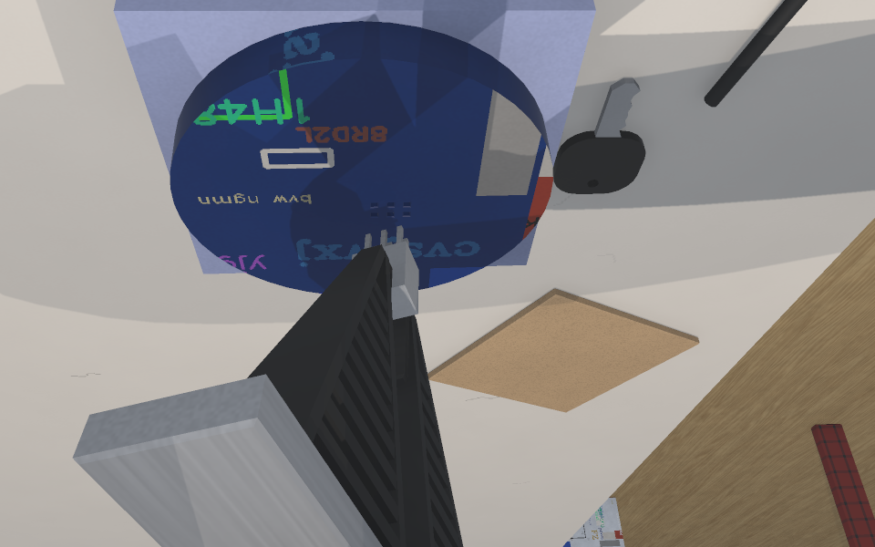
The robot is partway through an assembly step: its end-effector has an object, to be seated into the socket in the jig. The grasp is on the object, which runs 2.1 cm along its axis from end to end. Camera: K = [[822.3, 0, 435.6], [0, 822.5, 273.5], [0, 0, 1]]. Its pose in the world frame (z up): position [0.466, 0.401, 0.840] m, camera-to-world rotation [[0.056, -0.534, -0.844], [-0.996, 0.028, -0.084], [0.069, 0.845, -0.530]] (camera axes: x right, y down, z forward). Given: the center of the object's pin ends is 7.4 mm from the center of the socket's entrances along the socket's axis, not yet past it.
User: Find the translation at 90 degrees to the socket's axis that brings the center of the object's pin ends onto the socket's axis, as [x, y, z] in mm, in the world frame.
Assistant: [0.0, -1.0, 0.0]
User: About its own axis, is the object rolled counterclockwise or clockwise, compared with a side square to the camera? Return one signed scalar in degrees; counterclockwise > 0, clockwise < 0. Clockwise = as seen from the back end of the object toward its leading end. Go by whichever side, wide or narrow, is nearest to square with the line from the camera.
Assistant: 23
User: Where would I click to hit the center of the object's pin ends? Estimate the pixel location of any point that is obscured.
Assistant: [387, 238]
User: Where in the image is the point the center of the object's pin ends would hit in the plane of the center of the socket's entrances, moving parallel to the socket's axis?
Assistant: [385, 210]
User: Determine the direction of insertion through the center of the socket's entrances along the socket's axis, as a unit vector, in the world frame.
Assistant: [0.00, 0.00, -1.00]
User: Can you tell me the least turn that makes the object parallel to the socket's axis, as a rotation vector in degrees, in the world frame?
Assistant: [4, -17, 0]
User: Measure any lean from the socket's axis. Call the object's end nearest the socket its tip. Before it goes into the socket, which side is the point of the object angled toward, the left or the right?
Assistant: It's angled toward the right.
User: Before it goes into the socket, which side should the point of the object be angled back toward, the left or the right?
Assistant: It should be angled back toward the left.
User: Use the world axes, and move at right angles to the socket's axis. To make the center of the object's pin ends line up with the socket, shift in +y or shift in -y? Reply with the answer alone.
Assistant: -y
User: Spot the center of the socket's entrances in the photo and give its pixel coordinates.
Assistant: [390, 210]
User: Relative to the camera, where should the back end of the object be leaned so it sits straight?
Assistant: Away from the camera
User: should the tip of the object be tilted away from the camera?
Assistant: no
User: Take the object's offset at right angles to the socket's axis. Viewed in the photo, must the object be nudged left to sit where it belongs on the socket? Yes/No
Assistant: No
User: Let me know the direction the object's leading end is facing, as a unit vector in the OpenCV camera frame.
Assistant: [-0.01, -0.66, 0.75]
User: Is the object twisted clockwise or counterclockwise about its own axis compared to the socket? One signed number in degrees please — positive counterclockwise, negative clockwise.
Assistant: 20
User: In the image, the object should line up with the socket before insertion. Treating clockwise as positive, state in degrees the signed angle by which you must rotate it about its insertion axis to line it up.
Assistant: +20°
